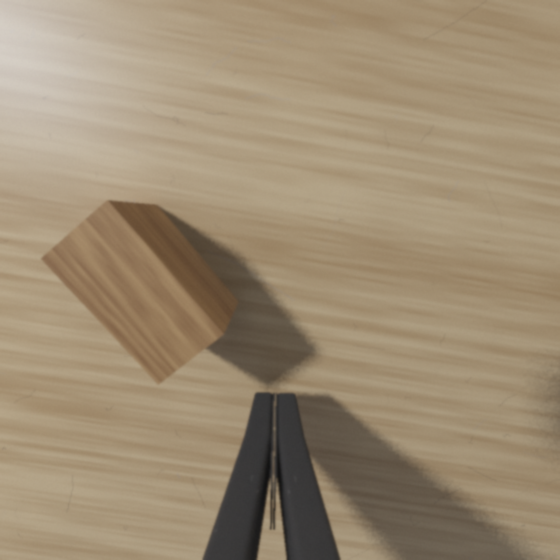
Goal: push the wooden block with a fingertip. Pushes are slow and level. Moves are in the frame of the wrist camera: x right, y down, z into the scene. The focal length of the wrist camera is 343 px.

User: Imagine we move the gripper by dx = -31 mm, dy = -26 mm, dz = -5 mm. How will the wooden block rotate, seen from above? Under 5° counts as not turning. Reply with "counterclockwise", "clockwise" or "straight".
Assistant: clockwise

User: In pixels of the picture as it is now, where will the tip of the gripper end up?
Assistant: (182, 340)

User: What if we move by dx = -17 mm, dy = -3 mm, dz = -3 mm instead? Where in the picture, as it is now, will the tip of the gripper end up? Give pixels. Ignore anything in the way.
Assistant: (223, 408)
